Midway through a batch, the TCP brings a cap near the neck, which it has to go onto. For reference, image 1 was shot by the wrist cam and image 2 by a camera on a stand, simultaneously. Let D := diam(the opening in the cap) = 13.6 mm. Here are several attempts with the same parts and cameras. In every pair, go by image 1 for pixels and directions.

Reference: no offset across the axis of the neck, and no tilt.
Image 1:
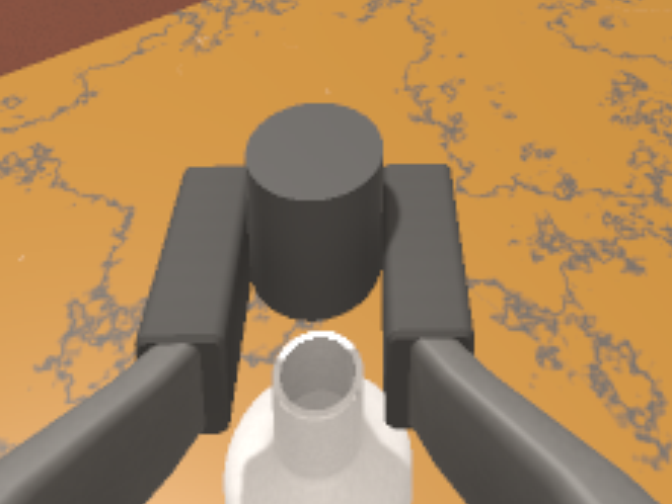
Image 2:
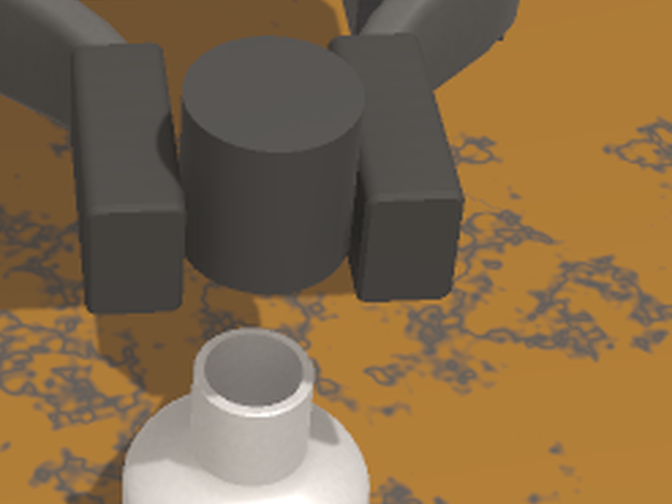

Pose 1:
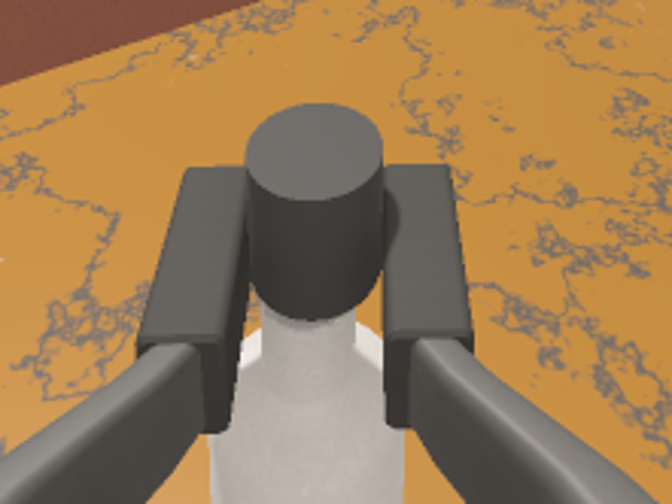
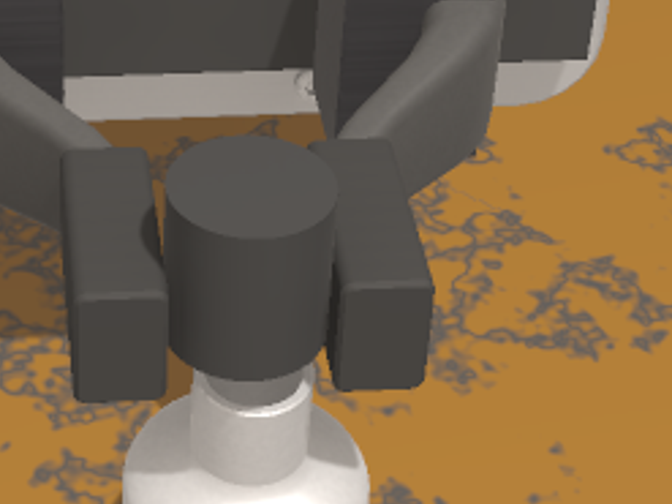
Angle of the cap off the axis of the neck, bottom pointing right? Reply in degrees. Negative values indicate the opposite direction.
1
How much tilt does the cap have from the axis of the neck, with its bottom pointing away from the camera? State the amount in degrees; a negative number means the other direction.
5
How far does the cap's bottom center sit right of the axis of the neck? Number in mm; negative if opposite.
1.0
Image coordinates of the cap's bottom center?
[316, 263]
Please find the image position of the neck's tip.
[308, 290]

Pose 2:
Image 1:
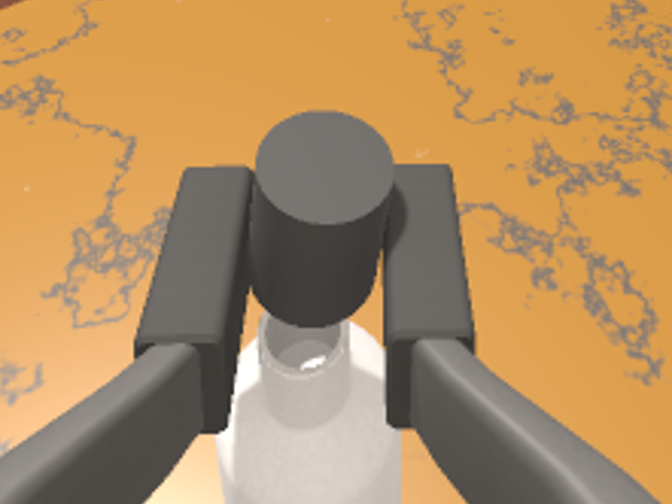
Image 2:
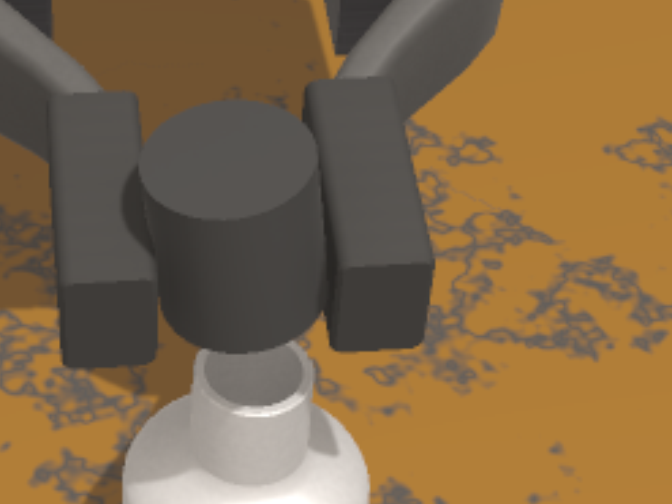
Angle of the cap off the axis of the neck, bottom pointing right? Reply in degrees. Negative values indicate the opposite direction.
-7
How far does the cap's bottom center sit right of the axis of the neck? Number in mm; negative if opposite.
1.6
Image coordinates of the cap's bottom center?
[312, 264]
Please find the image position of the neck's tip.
[303, 328]
